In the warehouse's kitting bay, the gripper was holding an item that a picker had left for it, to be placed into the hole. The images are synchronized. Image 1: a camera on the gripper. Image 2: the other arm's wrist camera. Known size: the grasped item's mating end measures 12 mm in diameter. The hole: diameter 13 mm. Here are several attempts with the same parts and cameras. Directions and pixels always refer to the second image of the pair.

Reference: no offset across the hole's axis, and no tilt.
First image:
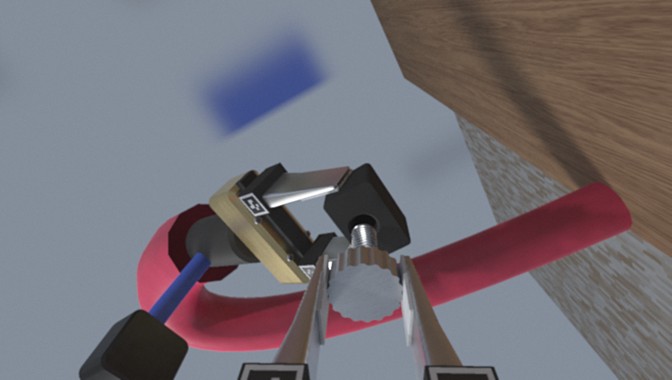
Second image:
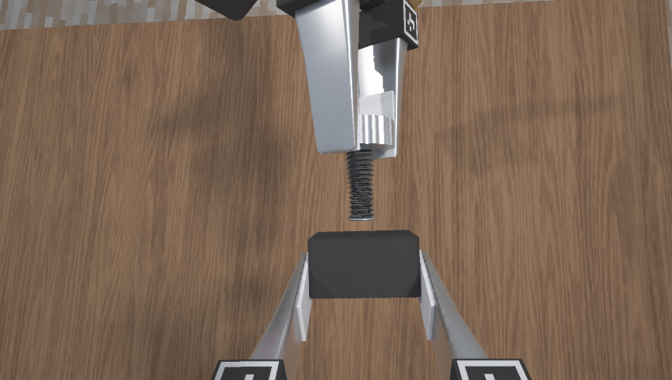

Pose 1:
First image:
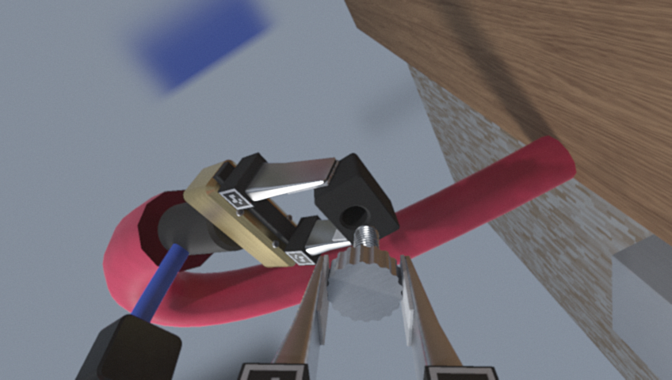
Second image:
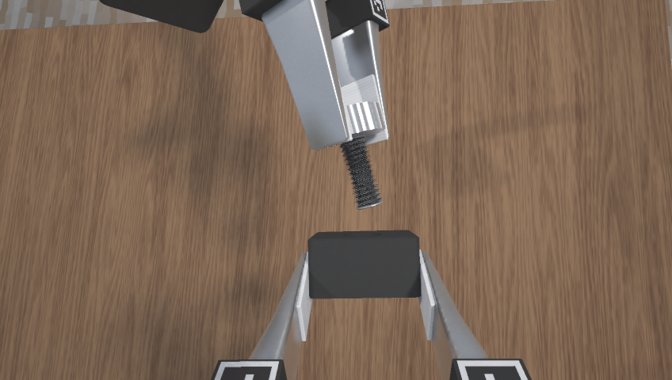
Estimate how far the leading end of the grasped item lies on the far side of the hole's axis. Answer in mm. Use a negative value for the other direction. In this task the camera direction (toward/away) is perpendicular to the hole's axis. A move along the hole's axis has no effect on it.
2.6

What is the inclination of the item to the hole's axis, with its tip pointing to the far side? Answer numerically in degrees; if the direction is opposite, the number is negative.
4.0

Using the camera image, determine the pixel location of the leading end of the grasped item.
(370, 206)

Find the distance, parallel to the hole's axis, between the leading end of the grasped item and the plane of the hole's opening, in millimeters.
11.2 mm
